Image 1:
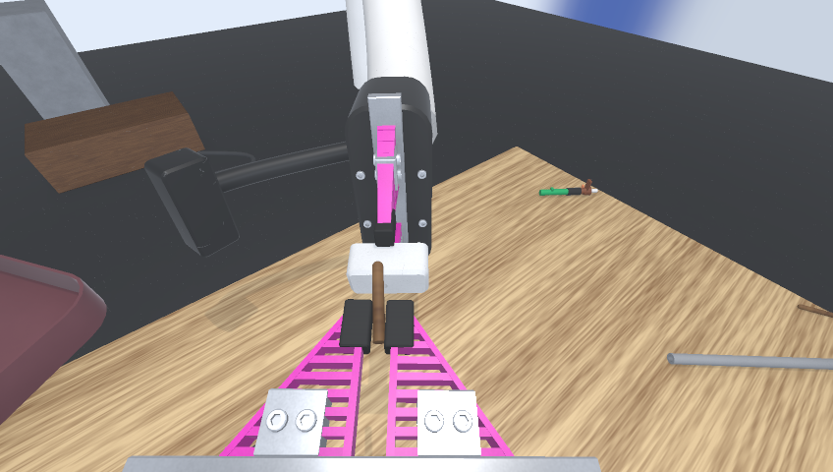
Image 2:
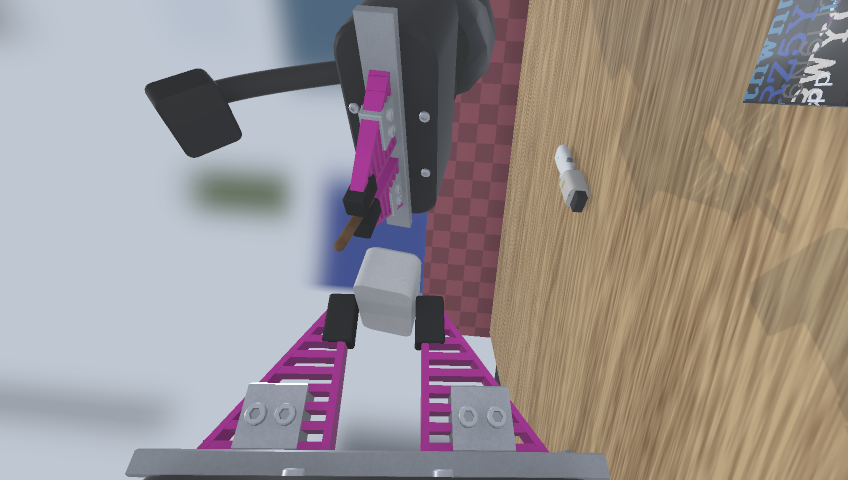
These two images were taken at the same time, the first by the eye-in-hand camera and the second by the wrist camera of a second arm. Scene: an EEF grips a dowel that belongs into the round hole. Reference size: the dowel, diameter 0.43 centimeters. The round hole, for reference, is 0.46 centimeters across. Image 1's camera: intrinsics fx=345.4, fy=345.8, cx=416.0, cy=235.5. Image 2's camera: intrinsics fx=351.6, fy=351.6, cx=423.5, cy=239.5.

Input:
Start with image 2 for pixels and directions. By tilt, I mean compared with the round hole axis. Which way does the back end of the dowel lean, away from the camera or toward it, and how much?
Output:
Away from the camera, 3 degrees.

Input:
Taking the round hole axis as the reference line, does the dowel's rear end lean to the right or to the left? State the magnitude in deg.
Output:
8° right

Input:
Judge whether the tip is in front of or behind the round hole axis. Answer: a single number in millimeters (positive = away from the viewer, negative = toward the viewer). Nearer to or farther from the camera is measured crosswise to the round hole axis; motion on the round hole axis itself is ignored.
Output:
7.9

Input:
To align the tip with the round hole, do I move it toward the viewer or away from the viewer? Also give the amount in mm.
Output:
7.9 mm toward

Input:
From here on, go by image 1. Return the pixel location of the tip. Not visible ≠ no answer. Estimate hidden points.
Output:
(377, 261)

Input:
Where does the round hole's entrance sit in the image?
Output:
(382, 285)

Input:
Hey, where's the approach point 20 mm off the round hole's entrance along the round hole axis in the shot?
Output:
(379, 328)

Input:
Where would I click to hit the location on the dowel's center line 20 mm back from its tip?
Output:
(378, 311)

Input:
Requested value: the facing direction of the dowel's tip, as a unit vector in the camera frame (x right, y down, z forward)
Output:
[-0.08, -0.84, 0.53]

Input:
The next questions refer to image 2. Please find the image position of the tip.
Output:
(336, 250)

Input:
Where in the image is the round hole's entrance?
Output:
(399, 271)

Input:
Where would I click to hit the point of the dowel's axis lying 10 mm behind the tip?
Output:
(348, 231)

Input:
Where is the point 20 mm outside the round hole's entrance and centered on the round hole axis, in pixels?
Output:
(411, 229)

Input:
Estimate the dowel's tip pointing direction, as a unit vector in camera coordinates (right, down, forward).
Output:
[-0.31, 0.72, -0.62]

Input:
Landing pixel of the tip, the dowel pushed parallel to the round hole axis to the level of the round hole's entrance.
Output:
(332, 259)

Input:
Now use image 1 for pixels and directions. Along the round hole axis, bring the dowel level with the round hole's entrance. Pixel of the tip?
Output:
(378, 252)

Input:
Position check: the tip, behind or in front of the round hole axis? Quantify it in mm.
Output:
25.6 mm in front

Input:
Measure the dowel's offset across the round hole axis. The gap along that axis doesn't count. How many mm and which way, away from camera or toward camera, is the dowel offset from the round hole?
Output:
25.6 mm toward the camera.

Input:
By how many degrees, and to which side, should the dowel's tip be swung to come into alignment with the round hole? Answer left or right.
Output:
5 degrees, right

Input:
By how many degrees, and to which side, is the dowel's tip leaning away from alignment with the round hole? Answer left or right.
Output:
5 degrees, left
